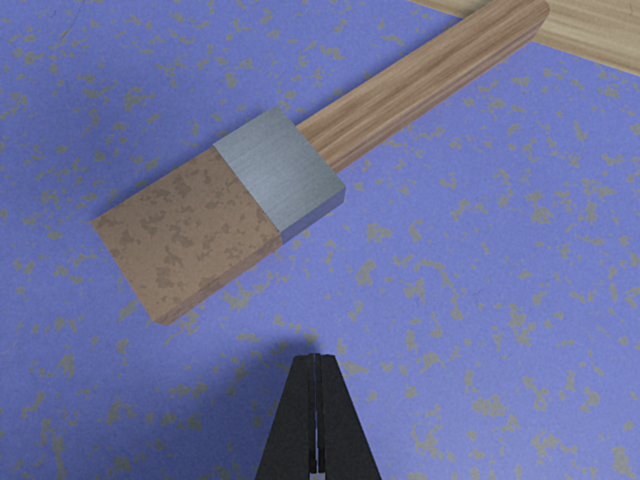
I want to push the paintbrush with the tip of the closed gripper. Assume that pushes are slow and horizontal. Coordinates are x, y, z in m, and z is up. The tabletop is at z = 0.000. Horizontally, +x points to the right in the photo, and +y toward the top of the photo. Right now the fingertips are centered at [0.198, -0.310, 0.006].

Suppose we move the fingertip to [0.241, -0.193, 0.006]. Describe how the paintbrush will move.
It slides, and turns counterclockwise by about 15° (seen from above).

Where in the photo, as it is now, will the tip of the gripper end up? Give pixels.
[428, 45]

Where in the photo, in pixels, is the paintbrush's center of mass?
[320, 147]
